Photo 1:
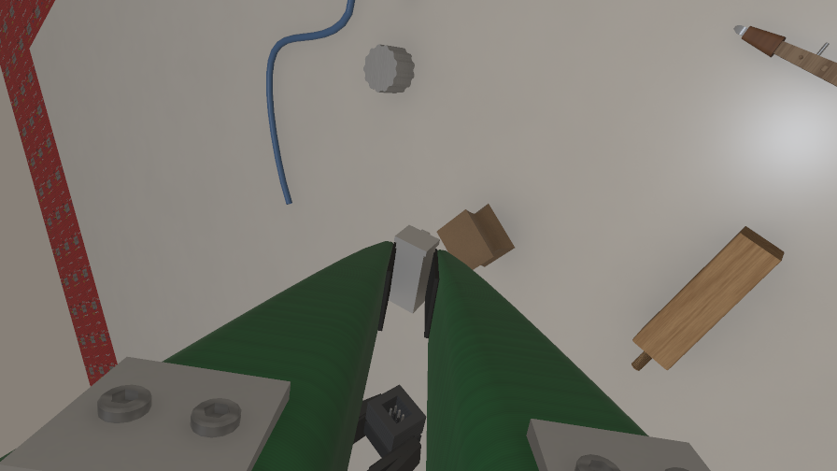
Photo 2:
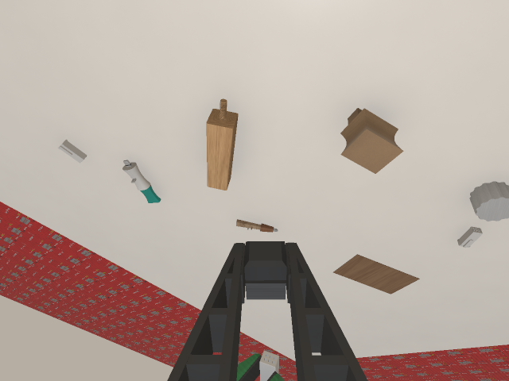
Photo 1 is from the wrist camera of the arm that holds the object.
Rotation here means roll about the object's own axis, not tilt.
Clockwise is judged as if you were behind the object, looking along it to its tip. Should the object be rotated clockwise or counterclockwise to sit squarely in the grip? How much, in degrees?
28 degrees counterclockwise
